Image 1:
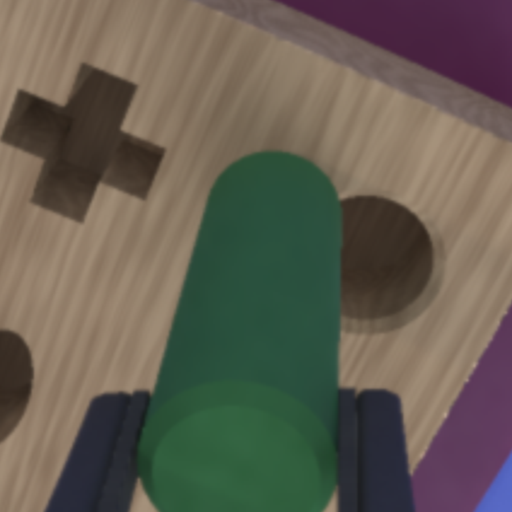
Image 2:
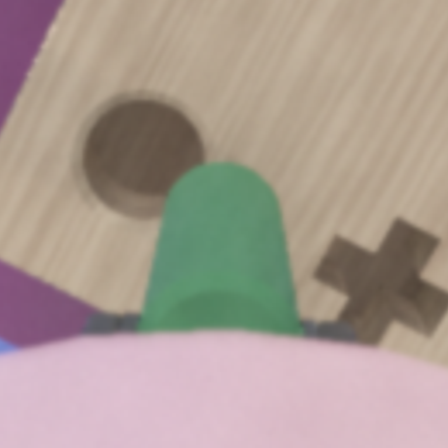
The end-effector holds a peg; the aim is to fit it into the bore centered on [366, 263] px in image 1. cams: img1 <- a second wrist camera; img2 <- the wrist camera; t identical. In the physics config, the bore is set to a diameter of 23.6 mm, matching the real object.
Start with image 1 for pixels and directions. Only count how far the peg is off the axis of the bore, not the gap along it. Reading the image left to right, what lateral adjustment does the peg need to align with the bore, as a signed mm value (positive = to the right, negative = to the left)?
+16.1 mm

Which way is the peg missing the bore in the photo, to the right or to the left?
It's missing it to the left.

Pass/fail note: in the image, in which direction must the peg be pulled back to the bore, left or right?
Right

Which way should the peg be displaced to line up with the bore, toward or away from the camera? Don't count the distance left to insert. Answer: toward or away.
away

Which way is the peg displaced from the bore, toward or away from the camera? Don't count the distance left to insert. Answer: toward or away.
toward

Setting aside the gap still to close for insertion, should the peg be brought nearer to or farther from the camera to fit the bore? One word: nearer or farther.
farther
